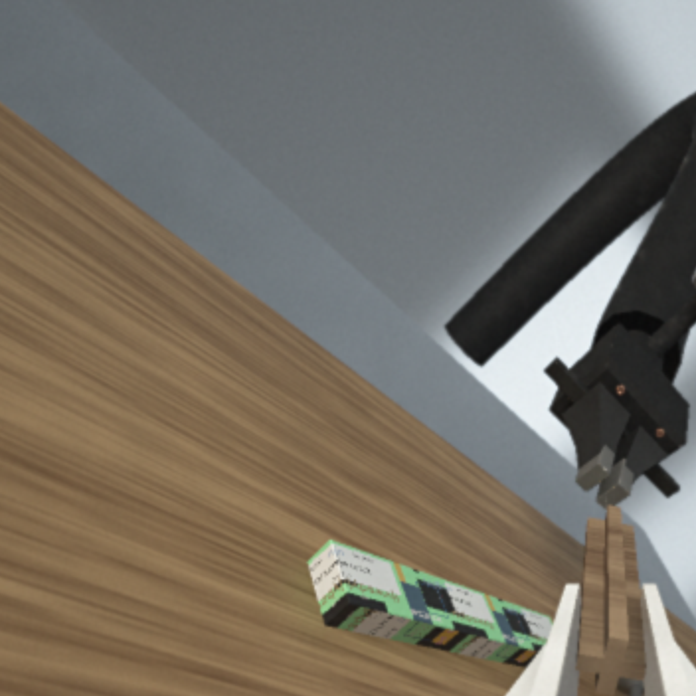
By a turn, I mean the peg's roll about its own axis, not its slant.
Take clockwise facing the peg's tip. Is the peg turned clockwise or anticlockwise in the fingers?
Anticlockwise
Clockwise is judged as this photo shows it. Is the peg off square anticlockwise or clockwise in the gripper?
Clockwise
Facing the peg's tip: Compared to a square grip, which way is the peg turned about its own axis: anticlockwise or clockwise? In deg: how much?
12 degrees anticlockwise
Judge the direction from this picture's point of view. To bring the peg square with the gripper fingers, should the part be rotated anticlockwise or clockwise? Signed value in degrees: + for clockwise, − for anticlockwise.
-12
